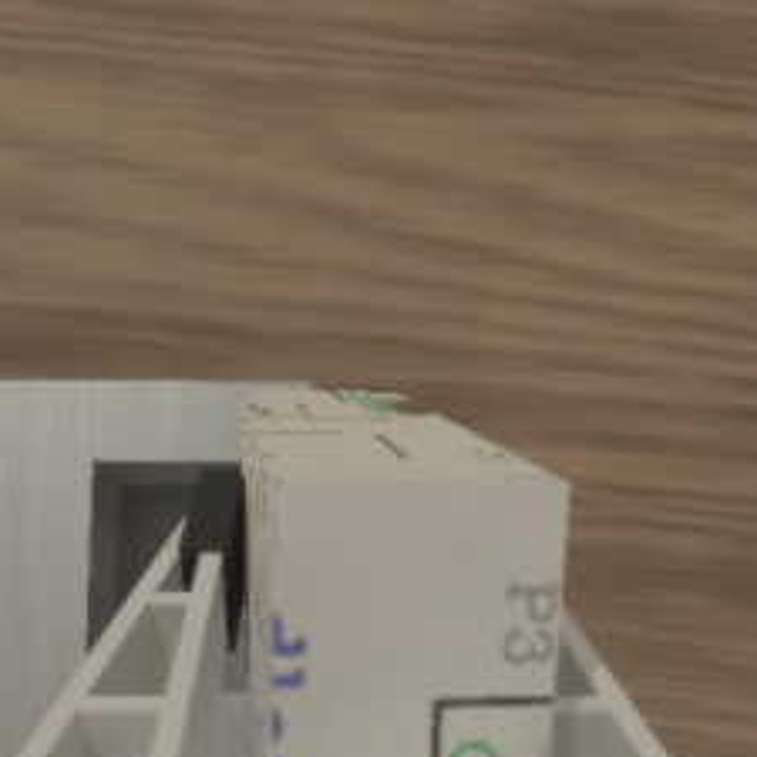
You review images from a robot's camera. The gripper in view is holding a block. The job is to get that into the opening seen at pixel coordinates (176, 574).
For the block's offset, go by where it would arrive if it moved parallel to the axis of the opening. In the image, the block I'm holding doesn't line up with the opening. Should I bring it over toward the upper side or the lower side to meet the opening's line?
lower
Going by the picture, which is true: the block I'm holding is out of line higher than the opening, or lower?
higher
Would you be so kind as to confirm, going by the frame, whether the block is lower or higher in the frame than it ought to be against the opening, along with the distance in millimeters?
Higher, 9 mm
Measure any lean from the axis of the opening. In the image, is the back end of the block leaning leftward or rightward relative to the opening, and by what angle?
Rightward, 6.4°
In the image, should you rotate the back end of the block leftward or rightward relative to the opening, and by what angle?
Leftward, 6.4°
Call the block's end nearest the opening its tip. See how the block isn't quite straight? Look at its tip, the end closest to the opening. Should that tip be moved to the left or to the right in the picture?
Right
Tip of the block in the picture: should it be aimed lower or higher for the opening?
lower
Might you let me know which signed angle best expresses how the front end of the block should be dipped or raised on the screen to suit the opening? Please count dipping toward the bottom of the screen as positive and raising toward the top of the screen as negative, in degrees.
+20.6°
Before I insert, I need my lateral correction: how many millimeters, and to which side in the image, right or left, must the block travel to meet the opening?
25 mm, left
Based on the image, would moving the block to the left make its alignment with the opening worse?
No
